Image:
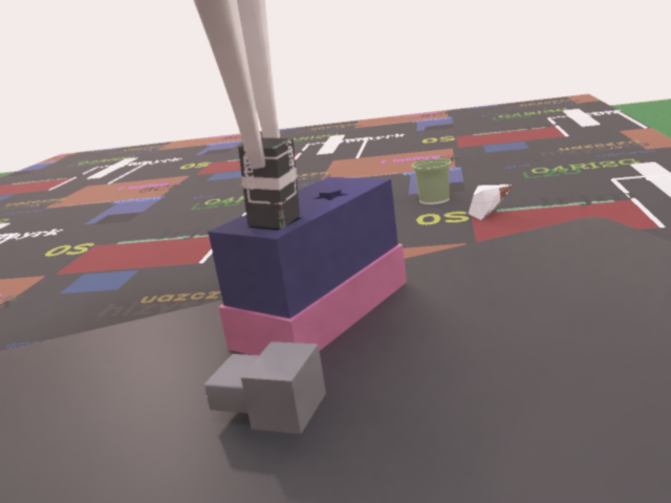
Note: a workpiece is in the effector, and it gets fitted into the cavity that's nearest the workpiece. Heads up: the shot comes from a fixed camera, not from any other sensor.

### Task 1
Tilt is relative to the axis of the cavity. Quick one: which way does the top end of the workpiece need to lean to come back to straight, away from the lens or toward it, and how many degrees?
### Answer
Away from the lens, 4°
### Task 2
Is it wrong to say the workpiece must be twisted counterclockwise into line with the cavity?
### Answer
Yes
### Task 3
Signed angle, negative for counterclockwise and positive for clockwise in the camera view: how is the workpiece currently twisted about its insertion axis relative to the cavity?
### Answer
-14°
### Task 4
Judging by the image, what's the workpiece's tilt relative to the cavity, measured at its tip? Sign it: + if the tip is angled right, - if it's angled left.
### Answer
-4°
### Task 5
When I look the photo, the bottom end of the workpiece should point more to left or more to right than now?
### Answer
right
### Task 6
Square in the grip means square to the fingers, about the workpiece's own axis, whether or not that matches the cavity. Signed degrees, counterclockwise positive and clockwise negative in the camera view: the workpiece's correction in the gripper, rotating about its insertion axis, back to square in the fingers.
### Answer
6°
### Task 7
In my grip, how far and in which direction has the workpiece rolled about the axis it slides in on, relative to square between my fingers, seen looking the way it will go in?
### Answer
6° clockwise
